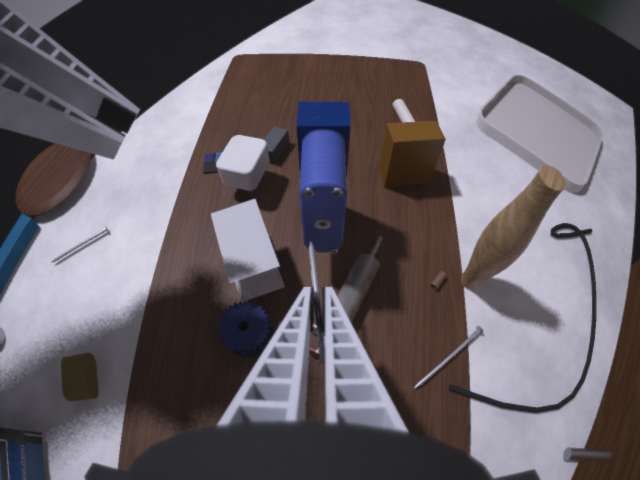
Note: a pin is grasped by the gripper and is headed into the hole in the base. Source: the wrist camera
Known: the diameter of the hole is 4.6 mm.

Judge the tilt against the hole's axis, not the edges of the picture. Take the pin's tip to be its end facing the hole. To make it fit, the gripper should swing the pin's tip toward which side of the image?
Right

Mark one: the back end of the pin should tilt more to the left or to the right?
left

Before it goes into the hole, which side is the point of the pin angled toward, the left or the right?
It's angled toward the left.

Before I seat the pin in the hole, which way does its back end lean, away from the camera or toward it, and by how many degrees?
Toward the camera, by 4 degrees.

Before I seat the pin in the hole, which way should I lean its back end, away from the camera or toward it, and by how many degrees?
Away from the camera, by 4 degrees.

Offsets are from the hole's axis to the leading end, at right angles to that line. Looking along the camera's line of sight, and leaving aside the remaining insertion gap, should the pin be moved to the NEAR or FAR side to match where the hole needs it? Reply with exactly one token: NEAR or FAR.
FAR

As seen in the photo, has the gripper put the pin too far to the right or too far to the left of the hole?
It has put it too far to the left.

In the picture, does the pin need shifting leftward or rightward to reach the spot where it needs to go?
It needs shifting rightward.

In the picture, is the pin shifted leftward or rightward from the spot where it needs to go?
It's shifted leftward.
